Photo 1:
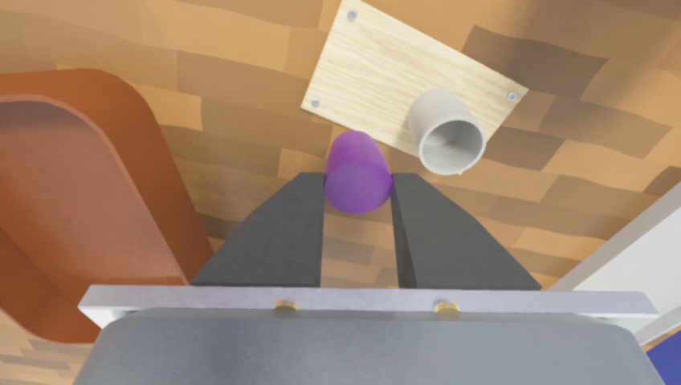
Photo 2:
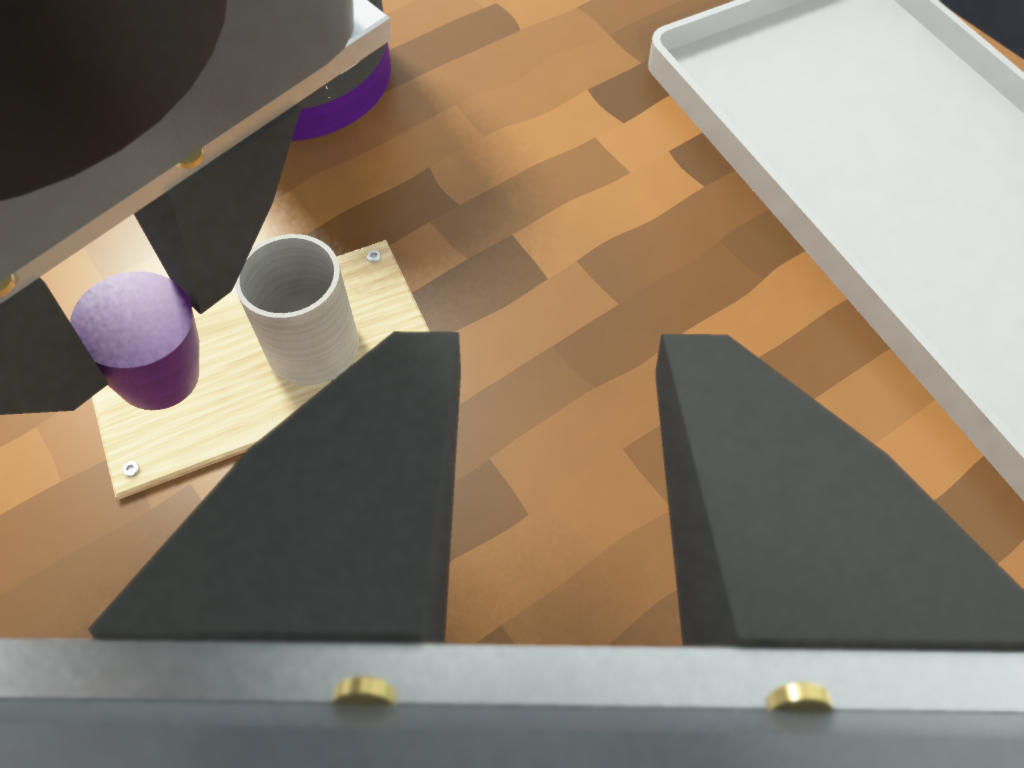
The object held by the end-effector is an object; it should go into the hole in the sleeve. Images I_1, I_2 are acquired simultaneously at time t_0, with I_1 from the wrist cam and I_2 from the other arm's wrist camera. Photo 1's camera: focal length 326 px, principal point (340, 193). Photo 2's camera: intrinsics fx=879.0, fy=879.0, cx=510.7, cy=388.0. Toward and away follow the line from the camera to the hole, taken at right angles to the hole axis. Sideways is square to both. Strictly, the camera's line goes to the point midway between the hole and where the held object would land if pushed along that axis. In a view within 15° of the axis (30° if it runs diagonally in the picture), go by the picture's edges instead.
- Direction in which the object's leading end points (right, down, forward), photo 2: [-0.12, 0.49, 0.87]
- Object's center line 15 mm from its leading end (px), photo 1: (356, 174)
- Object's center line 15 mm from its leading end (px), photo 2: (141, 339)
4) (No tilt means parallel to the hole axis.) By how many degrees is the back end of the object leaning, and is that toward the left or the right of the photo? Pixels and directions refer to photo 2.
5.8°, toward the right.
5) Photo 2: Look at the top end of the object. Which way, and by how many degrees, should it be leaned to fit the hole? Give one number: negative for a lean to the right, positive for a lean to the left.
+5.8°
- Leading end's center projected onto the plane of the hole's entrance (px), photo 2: (159, 378)
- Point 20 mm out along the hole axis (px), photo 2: (266, 219)
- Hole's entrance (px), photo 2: (286, 274)
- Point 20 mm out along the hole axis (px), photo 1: (467, 175)
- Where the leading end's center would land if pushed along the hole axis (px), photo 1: (353, 148)
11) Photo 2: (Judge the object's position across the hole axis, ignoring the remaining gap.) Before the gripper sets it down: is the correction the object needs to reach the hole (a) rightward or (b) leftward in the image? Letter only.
a
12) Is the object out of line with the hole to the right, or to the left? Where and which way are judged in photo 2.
left
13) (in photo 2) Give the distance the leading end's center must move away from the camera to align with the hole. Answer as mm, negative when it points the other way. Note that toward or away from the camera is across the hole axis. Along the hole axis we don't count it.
12.8
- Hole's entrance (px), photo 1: (452, 147)
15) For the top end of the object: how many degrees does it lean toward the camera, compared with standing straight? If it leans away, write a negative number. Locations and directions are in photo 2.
+4.4°
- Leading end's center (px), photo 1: (353, 150)
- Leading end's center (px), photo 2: (157, 375)
